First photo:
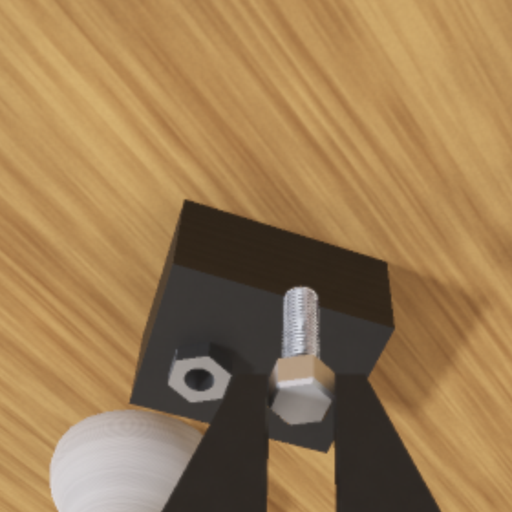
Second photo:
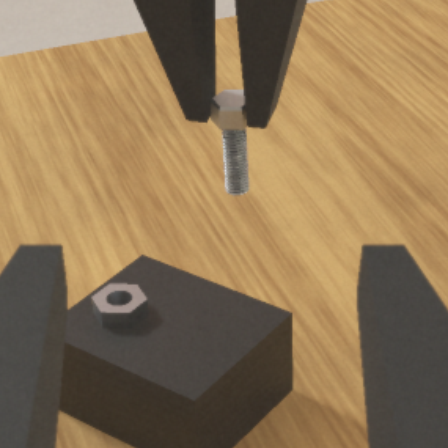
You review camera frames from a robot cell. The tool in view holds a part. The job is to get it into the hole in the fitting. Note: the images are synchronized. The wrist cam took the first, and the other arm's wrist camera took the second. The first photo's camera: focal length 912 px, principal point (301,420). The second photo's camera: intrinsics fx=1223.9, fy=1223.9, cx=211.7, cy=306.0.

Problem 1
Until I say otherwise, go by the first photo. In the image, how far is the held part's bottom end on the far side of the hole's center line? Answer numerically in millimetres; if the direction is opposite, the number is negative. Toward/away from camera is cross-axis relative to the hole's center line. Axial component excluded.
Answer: -32.8

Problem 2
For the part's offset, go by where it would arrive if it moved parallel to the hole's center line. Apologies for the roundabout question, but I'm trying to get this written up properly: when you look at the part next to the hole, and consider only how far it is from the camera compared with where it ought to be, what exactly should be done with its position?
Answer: Move it farther from the camera

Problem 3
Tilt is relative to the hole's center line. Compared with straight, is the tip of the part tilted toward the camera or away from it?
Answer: The tip is tilted 2° toward the camera.

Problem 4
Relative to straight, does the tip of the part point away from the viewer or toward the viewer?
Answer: toward

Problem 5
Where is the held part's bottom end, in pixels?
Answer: (301,299)

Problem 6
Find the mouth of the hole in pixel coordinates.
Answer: (199,379)

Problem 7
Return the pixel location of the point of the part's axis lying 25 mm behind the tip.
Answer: (301,403)

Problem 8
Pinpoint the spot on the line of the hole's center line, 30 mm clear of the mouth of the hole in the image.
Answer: (186,488)

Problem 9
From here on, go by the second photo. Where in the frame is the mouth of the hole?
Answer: (119,298)

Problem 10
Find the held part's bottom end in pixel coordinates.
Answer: (237,189)

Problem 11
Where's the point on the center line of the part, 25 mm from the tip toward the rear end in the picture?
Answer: (232,99)

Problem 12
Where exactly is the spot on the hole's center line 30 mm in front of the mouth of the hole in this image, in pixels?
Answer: (107,189)

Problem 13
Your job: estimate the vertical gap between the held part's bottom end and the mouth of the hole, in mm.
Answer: 14.5 mm

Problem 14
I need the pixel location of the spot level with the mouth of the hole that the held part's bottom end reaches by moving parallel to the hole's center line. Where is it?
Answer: (239,239)

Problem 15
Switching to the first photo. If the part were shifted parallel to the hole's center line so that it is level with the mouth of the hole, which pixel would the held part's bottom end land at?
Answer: (301,251)

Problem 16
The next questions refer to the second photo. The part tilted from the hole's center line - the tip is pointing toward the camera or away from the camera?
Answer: away

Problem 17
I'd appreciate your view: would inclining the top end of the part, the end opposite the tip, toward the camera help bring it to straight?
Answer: No

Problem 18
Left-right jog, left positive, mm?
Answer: 30.4 mm

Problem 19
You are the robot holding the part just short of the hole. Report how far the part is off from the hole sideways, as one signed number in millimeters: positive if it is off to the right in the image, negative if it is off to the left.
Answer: +30.4 mm
